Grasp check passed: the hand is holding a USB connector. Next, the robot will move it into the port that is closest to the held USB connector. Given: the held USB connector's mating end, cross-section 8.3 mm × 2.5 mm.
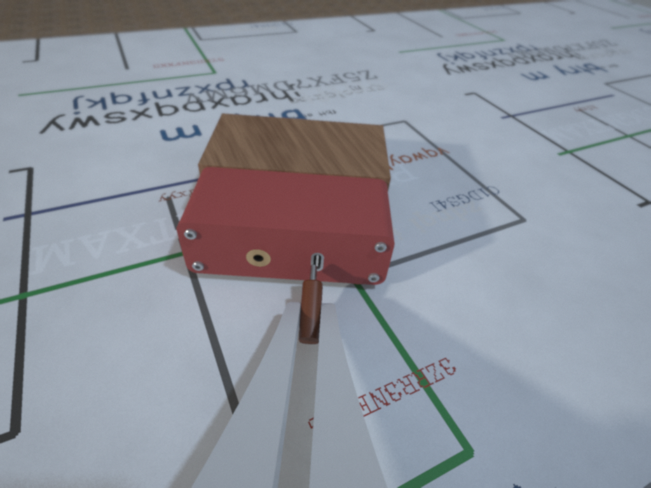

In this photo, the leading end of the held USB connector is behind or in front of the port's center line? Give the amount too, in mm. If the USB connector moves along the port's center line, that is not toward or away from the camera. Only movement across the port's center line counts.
0.0 mm
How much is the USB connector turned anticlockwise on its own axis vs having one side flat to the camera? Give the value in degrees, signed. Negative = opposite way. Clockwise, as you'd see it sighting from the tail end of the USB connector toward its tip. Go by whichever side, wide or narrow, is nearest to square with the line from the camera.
3.4
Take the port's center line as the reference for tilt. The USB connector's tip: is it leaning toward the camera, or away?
toward
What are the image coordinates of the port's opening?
(317, 262)
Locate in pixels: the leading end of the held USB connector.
(313, 268)
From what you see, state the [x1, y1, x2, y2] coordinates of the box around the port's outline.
[313, 254, 321, 269]
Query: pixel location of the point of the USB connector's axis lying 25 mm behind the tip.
(309, 328)
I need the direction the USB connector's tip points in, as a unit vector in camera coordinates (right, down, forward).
[0.05, -0.89, 0.46]
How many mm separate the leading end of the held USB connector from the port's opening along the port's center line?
3.7 mm
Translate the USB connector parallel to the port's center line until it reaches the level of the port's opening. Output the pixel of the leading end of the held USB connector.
(314, 261)
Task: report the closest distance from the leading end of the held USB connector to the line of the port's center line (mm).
1.2 mm
